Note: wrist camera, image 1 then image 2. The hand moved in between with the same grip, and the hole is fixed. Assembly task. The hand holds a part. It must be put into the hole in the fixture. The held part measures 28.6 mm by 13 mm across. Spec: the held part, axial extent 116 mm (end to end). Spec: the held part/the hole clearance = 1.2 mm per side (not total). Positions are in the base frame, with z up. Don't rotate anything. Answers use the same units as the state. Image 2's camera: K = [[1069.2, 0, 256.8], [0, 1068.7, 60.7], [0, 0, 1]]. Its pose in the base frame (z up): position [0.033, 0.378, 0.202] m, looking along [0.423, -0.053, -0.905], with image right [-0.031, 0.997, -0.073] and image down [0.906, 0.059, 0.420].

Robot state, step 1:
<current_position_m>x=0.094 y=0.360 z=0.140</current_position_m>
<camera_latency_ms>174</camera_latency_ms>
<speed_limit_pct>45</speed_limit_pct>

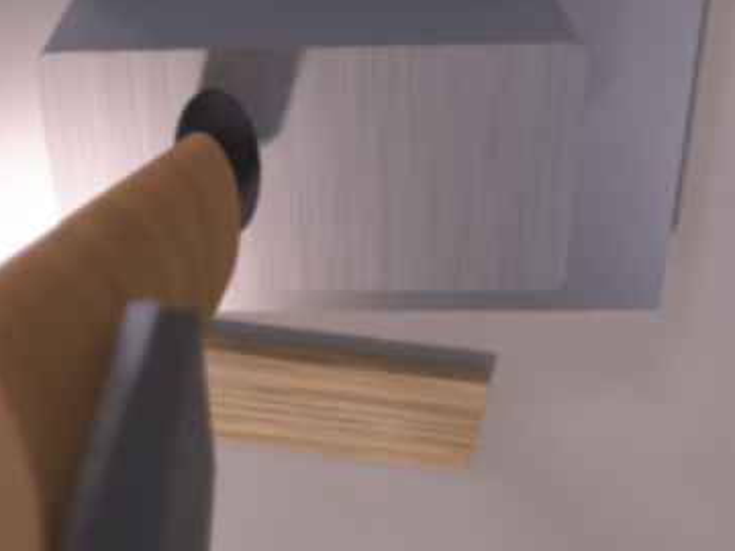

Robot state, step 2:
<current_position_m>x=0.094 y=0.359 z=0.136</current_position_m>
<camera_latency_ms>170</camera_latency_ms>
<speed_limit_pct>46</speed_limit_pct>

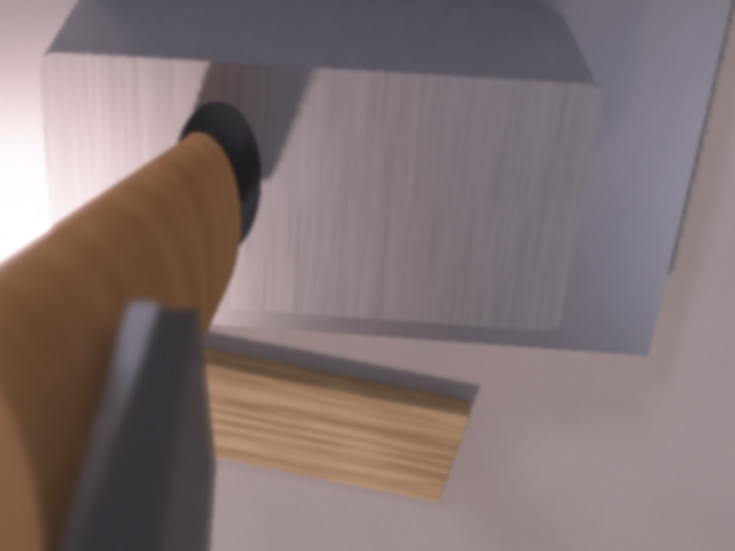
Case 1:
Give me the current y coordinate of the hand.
0.359 m

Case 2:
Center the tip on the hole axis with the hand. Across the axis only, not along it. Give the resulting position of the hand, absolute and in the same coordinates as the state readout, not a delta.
x=0.093 y=0.360 z=0.136

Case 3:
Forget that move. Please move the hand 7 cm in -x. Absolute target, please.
x=0.024 y=0.359 z=0.136

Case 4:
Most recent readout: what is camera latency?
170 ms

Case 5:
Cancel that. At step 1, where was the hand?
x=0.094 y=0.360 z=0.140
